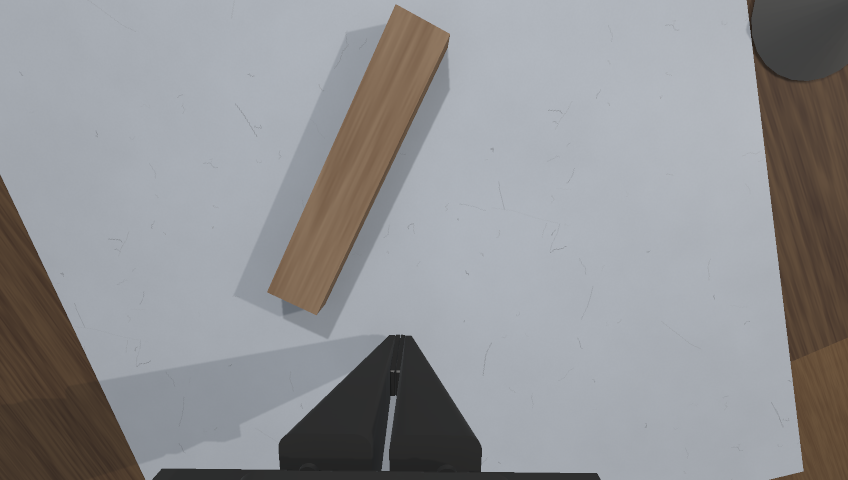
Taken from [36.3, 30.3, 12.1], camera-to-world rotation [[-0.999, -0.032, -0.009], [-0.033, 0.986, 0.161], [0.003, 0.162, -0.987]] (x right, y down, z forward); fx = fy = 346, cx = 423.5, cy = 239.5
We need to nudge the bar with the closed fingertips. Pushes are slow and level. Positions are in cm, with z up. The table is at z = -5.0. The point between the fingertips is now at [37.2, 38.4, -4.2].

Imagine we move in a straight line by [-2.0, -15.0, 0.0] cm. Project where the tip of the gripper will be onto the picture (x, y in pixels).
[455, 21]

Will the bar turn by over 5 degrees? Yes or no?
No
